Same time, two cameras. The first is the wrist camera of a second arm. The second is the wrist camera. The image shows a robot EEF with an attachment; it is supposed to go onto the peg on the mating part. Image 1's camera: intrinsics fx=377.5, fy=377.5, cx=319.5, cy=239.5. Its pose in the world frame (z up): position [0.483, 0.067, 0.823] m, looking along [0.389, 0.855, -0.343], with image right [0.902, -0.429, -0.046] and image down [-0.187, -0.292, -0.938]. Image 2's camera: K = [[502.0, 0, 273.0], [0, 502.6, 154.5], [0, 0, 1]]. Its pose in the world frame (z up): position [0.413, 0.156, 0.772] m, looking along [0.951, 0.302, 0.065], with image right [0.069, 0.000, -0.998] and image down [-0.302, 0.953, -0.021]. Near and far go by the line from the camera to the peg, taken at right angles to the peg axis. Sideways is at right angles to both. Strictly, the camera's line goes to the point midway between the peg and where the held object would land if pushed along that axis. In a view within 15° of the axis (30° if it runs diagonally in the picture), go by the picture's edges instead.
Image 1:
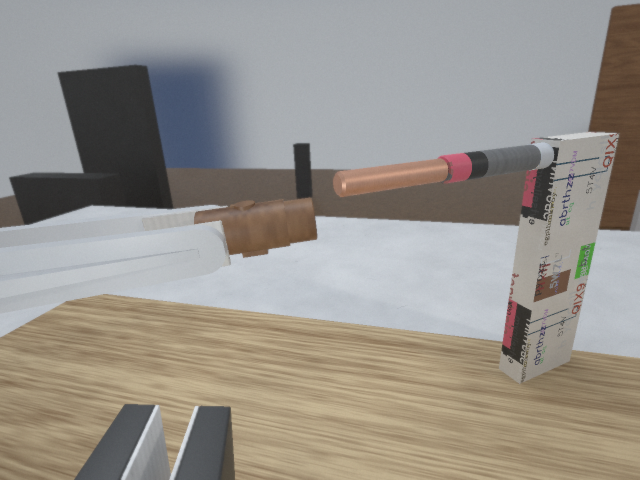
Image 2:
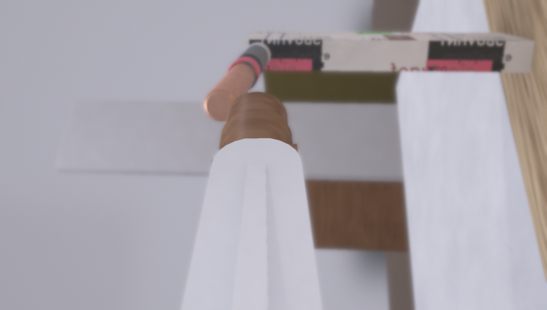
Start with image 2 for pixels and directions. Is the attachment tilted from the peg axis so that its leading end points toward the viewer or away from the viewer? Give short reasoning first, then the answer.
Leading end at [257, 117]
10 mm back along its center line: [256, 140]
If it were straight, that would be at [253, 128]
The difference has a component of 9.3 px away from the viewer
At about 4.12 px/mm, that's 9.3 / 4.12 = 2.3 mm
Its rear end leans asin(2.3 / 10) = 13° that way, so its leading end points toward the viewer
Answer: Toward
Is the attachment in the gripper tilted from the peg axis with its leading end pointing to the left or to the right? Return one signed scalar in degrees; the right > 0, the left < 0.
-12
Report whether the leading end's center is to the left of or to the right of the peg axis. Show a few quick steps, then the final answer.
Leading end at [257, 117], peg at [219, 106]
Gap along the axis ≈ 9.5 mm
Pushed straight on, it lands at [260, 108]
Its miss has a component of 36.9 px to the right
Scale that way ≈ 3.75 px/mm
Offset = 36.9 / 3.75 = 9.8 mm
Answer: Right
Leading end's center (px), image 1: [314, 218]
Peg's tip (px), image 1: [337, 184]
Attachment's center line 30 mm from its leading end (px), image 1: [229, 231]
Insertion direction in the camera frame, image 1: [0.91, -0.18, 0.37]
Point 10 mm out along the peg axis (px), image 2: [213, 115]
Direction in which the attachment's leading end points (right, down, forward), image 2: [-0.01, -0.59, 0.81]
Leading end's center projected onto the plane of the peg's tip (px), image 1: [337, 214]
